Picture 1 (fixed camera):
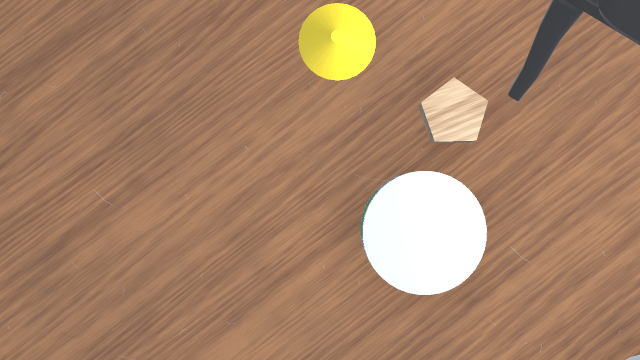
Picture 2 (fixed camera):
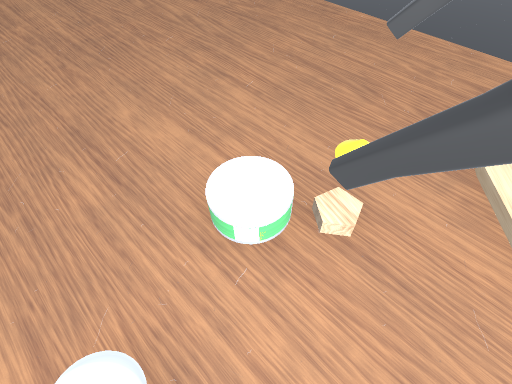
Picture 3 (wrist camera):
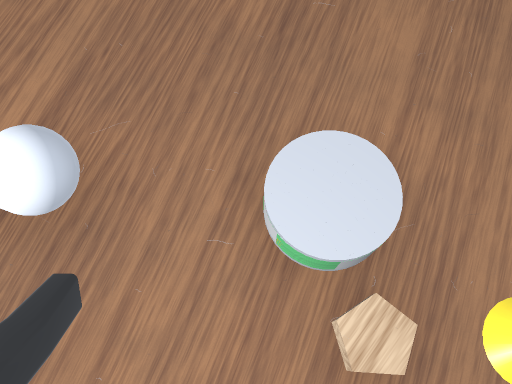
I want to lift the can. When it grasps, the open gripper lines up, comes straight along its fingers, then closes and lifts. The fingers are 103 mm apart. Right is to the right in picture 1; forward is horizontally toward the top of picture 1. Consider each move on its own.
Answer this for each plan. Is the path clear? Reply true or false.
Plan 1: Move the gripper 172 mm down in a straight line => false
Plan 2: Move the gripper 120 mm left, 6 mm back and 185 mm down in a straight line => false
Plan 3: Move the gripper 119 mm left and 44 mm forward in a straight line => true
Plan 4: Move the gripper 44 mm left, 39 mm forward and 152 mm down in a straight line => true
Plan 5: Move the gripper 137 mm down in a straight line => true
